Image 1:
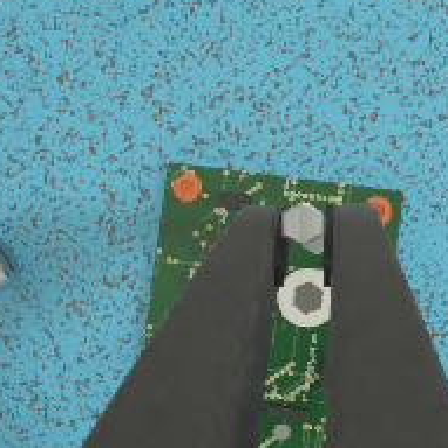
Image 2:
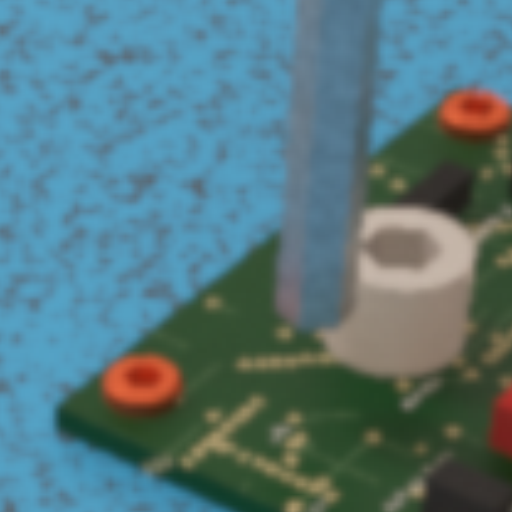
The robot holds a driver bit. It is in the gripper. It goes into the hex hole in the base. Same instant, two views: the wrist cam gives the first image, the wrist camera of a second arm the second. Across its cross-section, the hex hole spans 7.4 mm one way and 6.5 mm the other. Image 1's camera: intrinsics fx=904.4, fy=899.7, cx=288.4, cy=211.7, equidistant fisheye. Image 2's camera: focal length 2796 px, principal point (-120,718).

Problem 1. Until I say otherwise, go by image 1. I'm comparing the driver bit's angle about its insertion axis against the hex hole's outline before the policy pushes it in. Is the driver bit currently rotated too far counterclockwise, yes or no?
Yes.
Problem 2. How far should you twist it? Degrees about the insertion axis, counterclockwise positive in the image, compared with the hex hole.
-8
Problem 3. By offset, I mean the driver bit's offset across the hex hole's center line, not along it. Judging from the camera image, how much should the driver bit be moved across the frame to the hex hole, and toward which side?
2 mm toward the left
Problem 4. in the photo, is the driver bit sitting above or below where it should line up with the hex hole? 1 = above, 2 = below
1
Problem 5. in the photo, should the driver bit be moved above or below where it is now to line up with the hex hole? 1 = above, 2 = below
2
